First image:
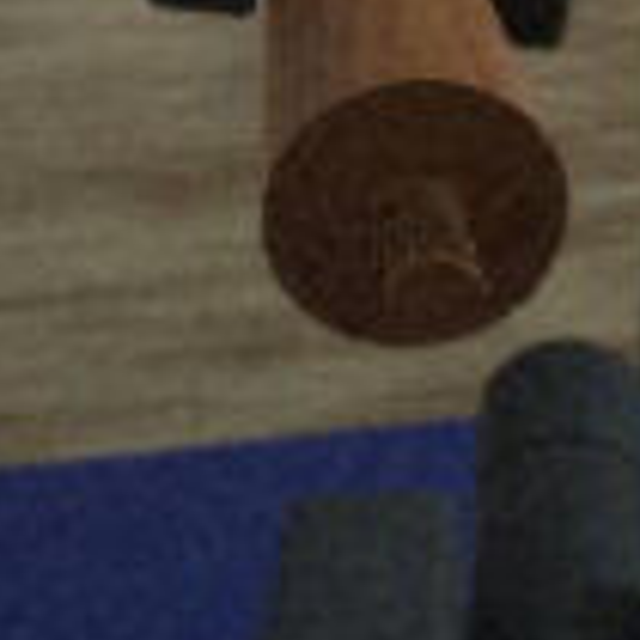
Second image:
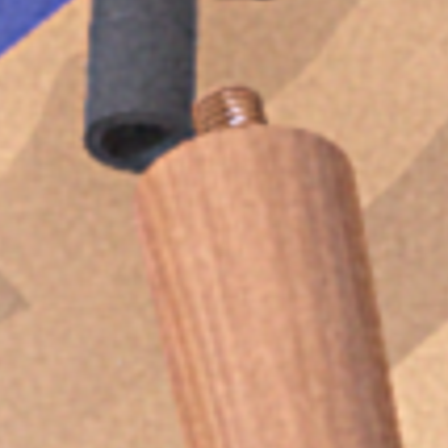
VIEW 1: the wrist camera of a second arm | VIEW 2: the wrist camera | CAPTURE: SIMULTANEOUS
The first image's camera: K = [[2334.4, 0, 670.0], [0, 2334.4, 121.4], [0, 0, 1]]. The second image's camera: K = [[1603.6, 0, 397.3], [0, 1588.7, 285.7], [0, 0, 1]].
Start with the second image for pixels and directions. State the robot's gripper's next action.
Tilt the held leg's tail end 9° left and 4° farther from the camera, pivoting on its tip. Move the held leg 10 mm left and 9 mm farther from the camera. Then push it straight in.
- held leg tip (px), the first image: [433, 302]
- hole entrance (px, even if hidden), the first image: [565, 415]
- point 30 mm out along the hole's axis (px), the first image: [563, 237]
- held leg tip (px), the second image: [227, 106]
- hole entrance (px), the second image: [139, 143]
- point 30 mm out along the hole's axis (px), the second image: [132, 378]
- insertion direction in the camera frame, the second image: [-0.05, -0.87, 0.48]
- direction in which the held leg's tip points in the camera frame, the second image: [-0.21, -0.83, 0.52]
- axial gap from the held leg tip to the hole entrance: 1 mm
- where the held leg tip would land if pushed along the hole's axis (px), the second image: [227, 100]
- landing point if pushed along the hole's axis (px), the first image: [433, 307]
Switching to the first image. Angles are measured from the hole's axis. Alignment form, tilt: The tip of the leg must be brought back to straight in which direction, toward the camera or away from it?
The tip must be brought back 4° toward the camera.
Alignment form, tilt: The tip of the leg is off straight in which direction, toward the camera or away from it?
The tip is off straight by 4° away from the camera.
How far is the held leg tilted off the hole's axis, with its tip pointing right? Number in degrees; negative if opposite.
+9
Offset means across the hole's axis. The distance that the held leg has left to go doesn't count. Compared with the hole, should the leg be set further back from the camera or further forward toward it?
Further back
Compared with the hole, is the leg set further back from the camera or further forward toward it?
Further forward
